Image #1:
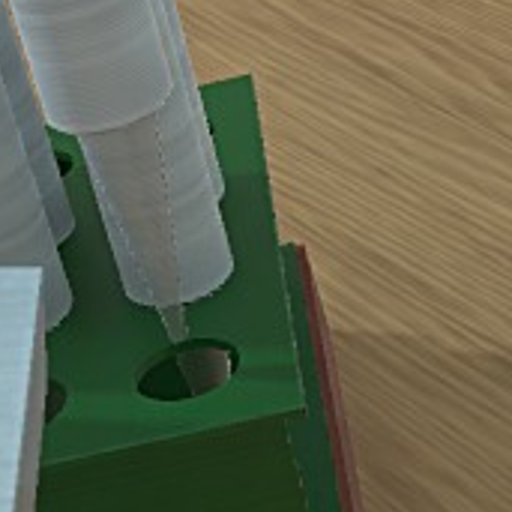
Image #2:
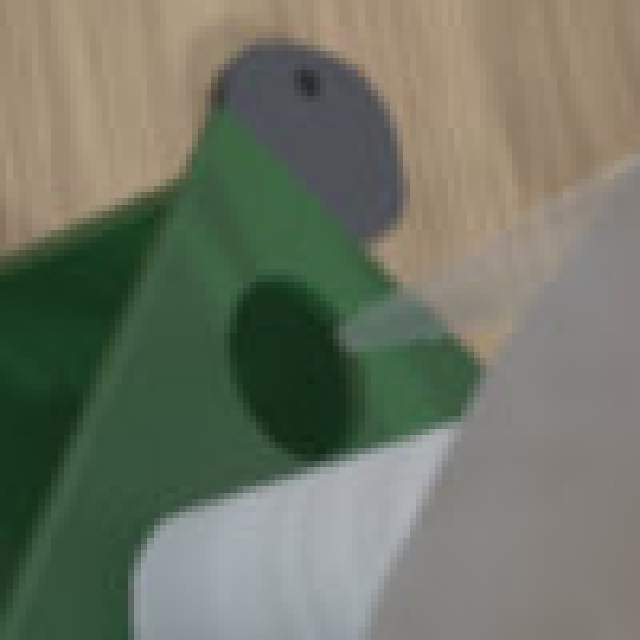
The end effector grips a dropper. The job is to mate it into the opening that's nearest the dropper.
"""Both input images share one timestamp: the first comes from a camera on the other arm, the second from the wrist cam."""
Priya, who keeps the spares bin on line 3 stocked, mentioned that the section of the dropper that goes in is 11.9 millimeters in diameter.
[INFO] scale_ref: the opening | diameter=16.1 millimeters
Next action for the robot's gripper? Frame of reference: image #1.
It's lined up and straight, so push it straight in.
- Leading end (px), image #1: (179, 337)
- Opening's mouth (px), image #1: (186, 368)
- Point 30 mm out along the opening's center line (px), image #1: (134, 192)
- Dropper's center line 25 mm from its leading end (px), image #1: (135, 188)
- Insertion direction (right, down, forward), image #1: [0.26, 0.82, 0.50]
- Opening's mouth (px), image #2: (298, 368)
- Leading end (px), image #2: (350, 336)
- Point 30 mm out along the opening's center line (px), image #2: (578, 264)
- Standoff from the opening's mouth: 6 mm
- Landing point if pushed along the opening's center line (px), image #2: (298, 356)
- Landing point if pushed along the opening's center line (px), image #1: (189, 371)
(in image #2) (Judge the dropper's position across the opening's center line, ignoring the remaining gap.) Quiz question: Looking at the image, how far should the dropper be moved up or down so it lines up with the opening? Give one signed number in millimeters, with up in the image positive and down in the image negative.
-1 mm
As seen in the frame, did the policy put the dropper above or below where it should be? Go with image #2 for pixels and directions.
Above
